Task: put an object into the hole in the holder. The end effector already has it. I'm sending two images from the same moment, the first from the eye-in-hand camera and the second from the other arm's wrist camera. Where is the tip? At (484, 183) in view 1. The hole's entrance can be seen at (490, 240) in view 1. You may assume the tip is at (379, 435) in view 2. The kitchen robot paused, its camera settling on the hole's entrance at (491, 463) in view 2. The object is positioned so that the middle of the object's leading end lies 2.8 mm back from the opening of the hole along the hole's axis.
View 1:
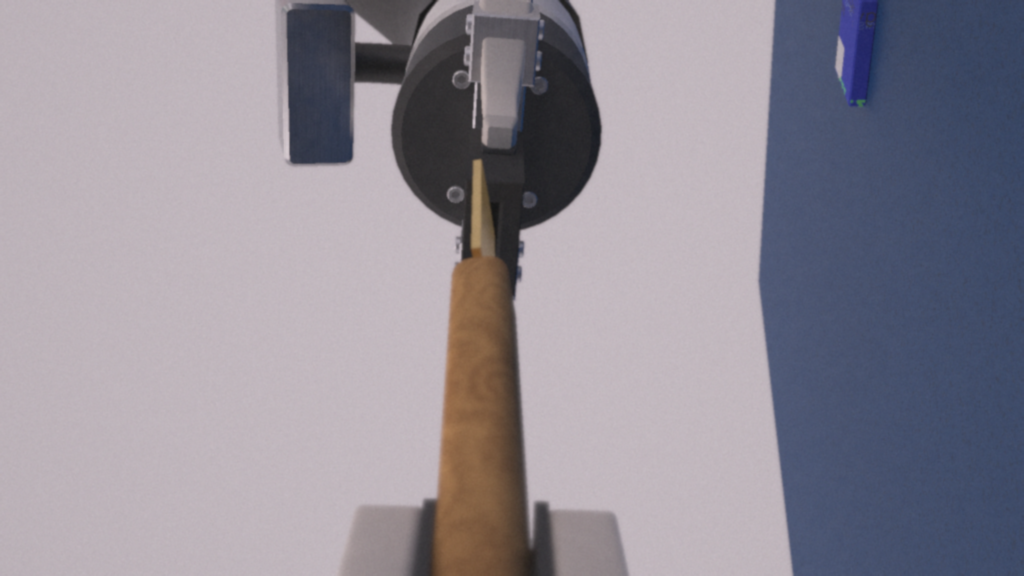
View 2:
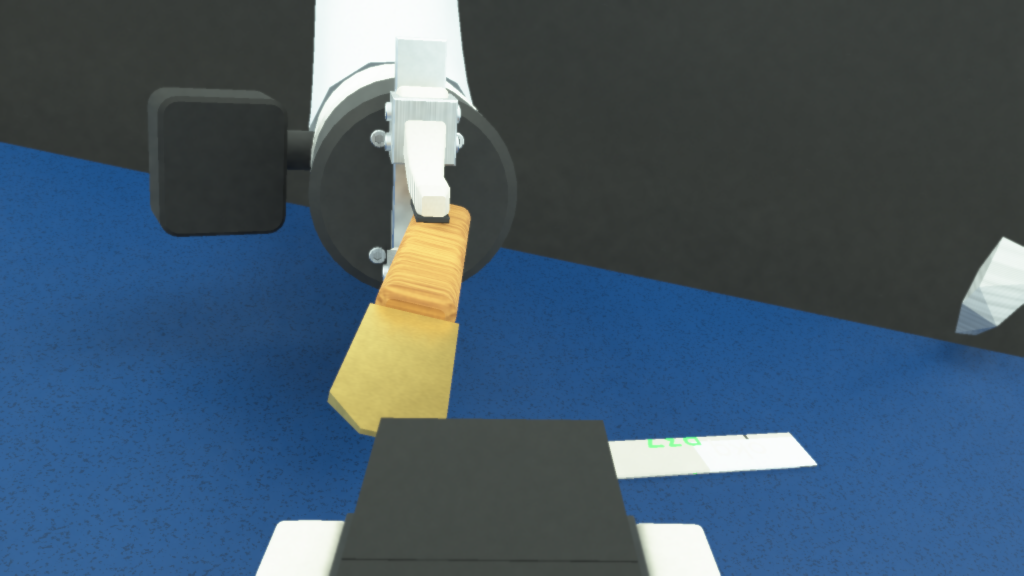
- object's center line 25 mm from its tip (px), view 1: (484, 232)
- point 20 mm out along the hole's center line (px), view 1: (489, 281)
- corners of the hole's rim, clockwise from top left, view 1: (487, 203), (499, 203), (494, 275), (482, 275)
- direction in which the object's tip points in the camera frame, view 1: [-0.03, -0.47, 0.88]
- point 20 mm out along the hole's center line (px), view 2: (492, 397)
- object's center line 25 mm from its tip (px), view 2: (400, 364)
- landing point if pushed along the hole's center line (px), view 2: (377, 445)
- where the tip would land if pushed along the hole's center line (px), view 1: (484, 178)

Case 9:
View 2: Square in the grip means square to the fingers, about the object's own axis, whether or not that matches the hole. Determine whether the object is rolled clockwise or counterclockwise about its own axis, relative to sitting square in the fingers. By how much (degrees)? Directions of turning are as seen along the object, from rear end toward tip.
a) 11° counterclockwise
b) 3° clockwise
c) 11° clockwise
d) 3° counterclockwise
a

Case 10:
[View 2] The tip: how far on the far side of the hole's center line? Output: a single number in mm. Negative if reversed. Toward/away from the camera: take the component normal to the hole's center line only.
-0.4

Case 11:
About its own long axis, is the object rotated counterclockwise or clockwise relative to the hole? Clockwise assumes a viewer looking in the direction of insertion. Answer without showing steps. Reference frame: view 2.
counterclockwise

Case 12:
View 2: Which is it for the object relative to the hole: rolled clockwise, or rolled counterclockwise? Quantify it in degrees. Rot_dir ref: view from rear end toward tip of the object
13° counterclockwise

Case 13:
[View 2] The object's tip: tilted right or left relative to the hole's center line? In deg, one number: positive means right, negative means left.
0

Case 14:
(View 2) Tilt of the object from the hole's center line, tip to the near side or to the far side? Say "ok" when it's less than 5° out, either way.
ok
